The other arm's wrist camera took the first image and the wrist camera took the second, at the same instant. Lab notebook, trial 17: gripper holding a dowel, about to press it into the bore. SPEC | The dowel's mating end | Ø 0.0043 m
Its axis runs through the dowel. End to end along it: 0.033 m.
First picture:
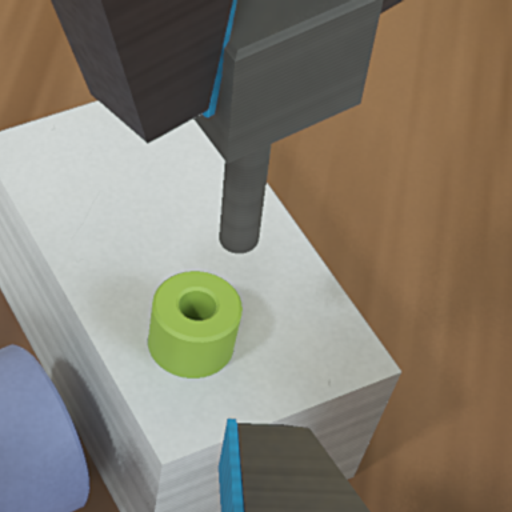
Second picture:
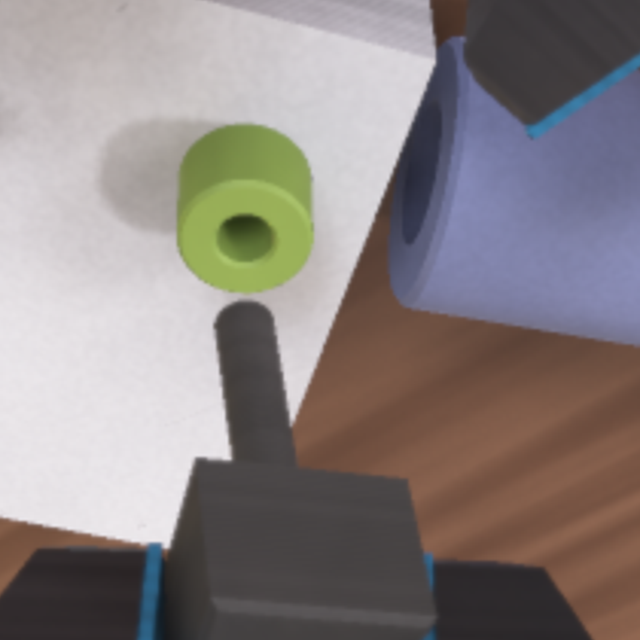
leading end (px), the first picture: (238, 239)
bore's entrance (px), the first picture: (197, 303)
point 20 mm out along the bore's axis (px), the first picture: (219, 179)
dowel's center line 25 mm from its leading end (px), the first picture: (257, 52)
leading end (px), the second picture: (243, 321)
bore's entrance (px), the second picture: (244, 241)
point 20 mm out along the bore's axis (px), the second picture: (244, 417)
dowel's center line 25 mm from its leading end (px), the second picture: (282, 585)
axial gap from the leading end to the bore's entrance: 14.4 mm
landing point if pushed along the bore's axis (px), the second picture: (244, 198)
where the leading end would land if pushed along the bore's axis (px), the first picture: (221, 324)

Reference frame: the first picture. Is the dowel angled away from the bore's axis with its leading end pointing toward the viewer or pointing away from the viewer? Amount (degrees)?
away, 4°

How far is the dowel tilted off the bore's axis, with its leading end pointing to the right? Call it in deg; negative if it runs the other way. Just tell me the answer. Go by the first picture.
4

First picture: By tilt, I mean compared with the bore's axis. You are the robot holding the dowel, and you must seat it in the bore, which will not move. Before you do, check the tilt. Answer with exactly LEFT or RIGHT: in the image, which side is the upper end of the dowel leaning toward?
LEFT

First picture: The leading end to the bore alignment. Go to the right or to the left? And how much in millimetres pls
left, 3.1 mm

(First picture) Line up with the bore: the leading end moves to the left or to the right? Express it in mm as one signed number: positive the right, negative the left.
-3.1

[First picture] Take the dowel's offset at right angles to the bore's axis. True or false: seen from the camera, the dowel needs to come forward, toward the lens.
False

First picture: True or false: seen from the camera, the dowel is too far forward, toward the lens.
True
